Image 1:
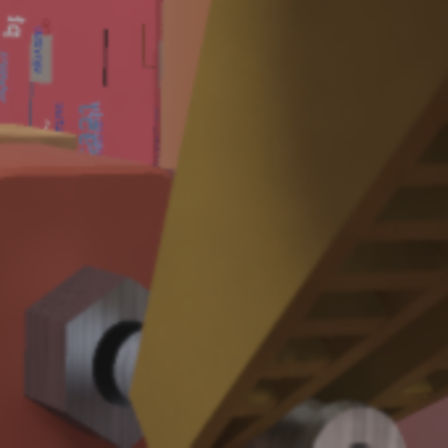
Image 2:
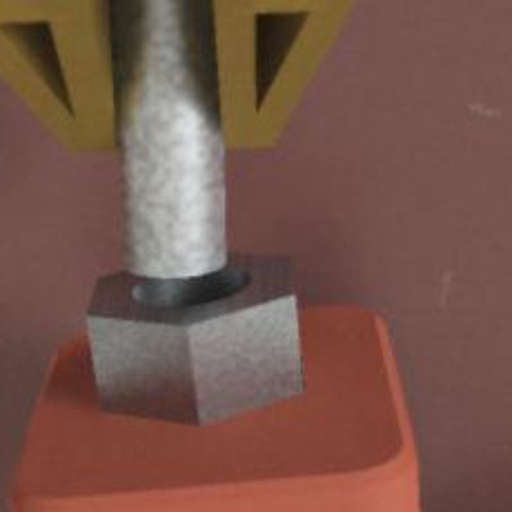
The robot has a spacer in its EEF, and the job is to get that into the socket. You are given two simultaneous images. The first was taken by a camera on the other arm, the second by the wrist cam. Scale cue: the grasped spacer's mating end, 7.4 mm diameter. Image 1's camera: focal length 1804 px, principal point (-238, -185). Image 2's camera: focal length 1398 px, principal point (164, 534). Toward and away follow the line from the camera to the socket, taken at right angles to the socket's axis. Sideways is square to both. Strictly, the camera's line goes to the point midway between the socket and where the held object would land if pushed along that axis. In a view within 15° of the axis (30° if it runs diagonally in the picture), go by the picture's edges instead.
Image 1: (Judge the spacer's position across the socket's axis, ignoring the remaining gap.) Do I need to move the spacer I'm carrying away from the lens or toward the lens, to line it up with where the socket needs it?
I need to move it toward the lens.
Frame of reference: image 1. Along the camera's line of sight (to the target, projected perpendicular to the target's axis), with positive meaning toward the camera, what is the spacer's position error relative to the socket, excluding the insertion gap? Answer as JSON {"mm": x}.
{"mm": -1.0}
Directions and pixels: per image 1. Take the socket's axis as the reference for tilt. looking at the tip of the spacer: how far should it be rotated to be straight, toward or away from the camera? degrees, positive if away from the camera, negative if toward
-4°
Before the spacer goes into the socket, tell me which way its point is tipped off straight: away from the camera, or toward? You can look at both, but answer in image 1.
Away
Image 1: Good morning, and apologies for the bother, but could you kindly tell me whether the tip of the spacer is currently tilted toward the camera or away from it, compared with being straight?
Away
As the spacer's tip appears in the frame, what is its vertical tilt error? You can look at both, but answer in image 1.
Tip tilted up
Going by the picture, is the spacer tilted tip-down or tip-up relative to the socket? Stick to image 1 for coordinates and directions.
tip-up
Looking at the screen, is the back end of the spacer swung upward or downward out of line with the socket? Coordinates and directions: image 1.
downward
